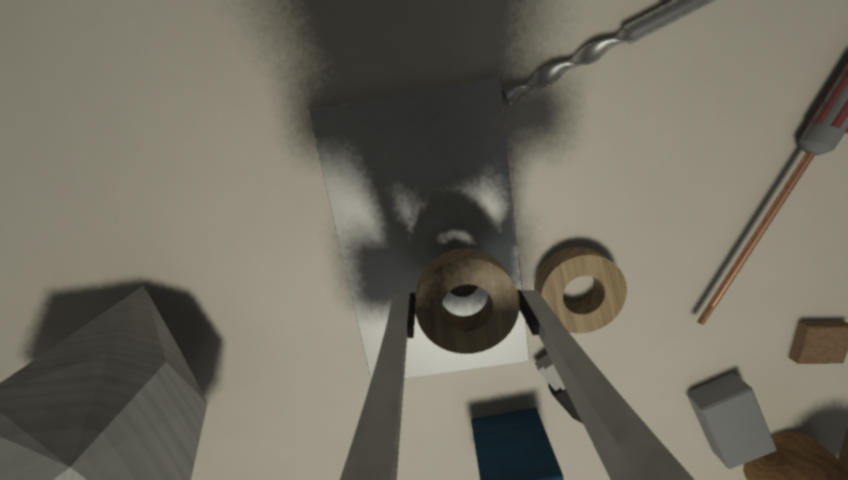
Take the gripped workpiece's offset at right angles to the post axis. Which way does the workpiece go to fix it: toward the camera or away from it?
Toward the camera, 1.9 mm.
